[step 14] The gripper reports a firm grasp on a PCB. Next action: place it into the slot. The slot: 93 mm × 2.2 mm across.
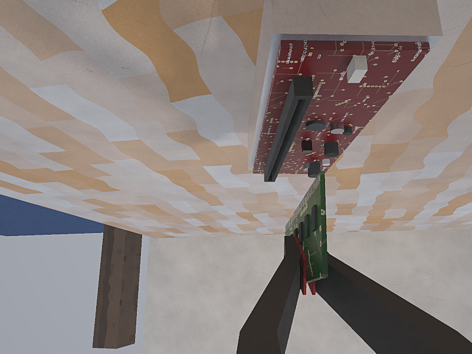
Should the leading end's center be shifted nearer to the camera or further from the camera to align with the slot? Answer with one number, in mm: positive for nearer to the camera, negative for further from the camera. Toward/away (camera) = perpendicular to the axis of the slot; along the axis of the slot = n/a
15.6
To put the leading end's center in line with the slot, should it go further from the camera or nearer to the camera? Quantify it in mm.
nearer, 15.6 mm
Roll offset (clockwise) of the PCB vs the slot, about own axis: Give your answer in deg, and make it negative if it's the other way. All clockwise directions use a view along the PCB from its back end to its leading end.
-1
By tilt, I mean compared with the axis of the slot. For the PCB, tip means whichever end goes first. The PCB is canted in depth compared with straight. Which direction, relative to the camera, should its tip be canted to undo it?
Toward the camera
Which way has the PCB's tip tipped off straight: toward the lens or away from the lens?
Away from the lens, by 3°.
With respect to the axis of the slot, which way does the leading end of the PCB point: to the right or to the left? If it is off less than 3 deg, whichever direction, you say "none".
none
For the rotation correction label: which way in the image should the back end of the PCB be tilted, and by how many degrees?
Right, 2°
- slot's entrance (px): [281, 151]
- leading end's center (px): [299, 205]
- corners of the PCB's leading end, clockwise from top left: [318, 173], [323, 173], [288, 225], [285, 224]
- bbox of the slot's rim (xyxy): [268, 102, 305, 180]
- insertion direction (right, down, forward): [0.00, -0.96, 0.28]
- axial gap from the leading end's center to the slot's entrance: 20.1 mm
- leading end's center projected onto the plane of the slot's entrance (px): [297, 162]
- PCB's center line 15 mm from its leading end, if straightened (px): [301, 239]
